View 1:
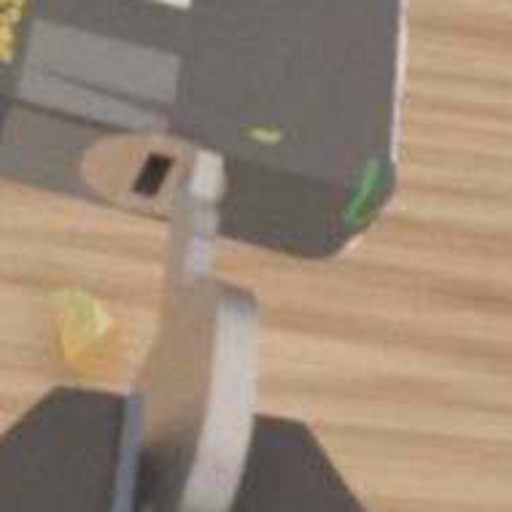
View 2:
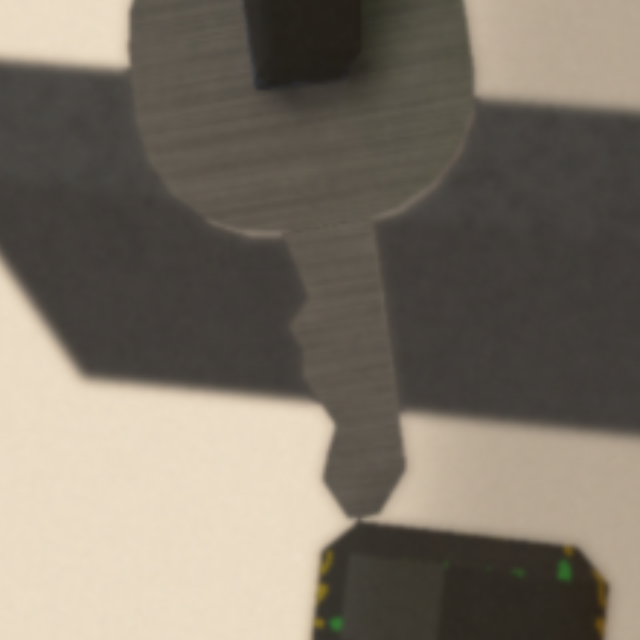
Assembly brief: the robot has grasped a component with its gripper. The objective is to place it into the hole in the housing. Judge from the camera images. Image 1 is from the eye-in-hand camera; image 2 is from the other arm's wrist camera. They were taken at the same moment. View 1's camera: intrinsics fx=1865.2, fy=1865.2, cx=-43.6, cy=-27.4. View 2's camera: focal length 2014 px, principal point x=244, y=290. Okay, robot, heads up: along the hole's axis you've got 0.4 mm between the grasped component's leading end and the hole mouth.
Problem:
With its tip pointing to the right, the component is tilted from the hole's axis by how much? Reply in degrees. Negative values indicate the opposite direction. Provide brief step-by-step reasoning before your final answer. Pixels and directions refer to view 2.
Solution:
Tip at x=363, y=518
30 mm back along its center line: x=305, y=100
If it were straight, that would be at x=410, y=100
The difference has a component of 102.9 px to the left
At about 13.94 px/mm, that's 102.9 / 13.94 = 7.4 mm
Its rear end leans asin(7.4 / 30) = 14° that way, so its tip points to the right
Answer: 14
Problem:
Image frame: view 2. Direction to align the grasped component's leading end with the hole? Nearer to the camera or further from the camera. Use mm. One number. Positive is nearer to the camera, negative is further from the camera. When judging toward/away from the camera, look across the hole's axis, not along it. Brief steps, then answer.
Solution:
View 2: tip at x=363, y=518, hole at x=456, y=534
View 1: tip at x=201, y=149, hole at x=152, y=175
Let g be the gap along the axis, d the offset away from view 2's camera, and s the offset to the right in view 2
s ≈ -6.5 mm
In view 2 it looks 0.4 mm out along the axis: 1.0 g - 0.01 d = 0.4
In view 1 it looks 3.8 mm across the axis (right is positive): 0.99 d - 0.17 s = 3.8
Solving: g = 0.4 mm, d = 2.7 mm
Answer: 2.7
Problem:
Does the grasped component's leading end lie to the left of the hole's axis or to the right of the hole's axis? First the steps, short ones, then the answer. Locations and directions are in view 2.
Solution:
Tip at x=363, y=518, hole at x=456, y=534
Gap along the axis ≈ 0.4 mm
Pushed straight in, it lands at x=363, y=523
Its miss has a component of 94.2 px to the left
Scale that way ≈ 14.52 px/mm
Offset = 94.2 / 14.52 = 6.5 mm
Answer: left
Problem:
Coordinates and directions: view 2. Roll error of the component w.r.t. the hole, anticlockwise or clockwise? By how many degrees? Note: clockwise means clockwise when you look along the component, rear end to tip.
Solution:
clockwise, 5 deg
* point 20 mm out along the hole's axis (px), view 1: x=121, y=378
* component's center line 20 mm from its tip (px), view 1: x=183, y=322
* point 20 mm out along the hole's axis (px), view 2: x=487, y=246
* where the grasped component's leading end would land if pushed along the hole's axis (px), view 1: x=202, y=145
